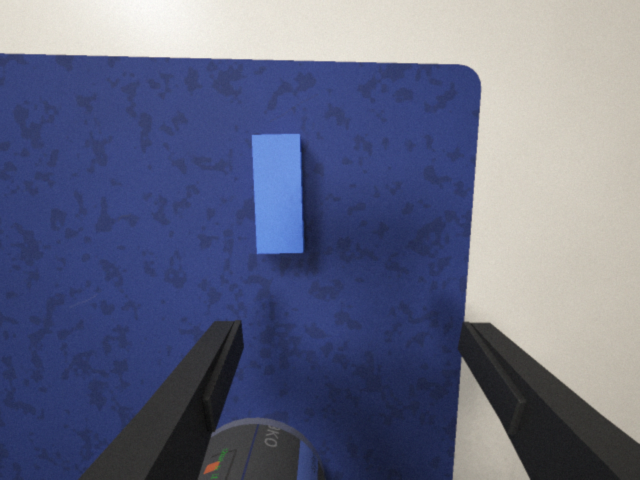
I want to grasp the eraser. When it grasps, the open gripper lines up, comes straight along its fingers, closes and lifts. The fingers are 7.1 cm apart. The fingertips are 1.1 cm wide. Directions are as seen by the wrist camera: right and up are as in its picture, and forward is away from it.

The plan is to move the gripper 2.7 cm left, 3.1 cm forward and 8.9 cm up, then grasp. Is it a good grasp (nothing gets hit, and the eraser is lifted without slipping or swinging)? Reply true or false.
false

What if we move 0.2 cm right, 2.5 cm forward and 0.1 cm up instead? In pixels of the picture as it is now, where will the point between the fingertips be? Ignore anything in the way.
(350, 313)

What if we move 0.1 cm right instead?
(353, 334)

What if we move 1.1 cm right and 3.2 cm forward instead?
(368, 311)

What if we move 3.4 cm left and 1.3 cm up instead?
(248, 295)

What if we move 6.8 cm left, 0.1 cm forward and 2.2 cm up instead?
(145, 266)

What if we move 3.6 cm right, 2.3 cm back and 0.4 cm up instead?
(502, 346)
